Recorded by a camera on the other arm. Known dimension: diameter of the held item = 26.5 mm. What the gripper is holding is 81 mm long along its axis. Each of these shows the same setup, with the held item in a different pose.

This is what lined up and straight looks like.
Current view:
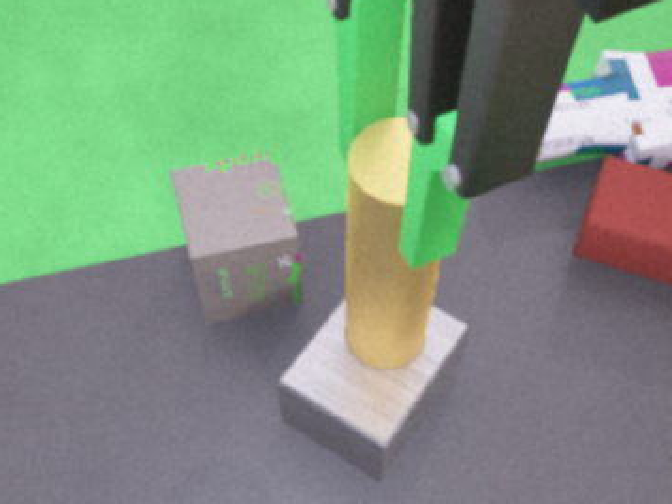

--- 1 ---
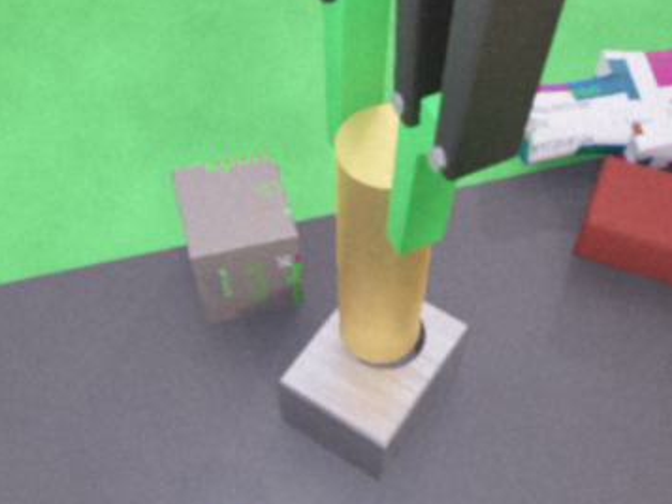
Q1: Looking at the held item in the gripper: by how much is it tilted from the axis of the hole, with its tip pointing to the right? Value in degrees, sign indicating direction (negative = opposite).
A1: 1
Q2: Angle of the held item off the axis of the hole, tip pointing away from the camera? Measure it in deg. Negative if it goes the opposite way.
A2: -1
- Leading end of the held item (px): (378, 328)
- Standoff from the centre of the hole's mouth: 1 mm

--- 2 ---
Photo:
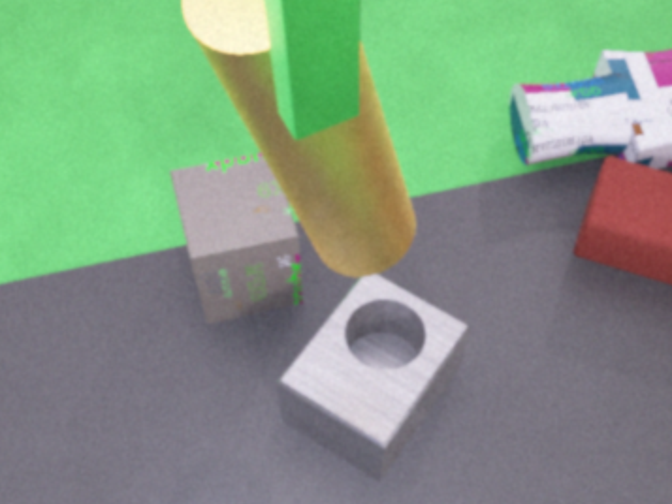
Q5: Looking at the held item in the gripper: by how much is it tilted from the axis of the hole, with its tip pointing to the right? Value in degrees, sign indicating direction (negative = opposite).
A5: 14
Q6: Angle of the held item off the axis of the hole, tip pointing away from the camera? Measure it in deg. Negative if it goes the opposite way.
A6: 9
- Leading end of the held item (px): (364, 229)
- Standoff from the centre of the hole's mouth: 65 mm
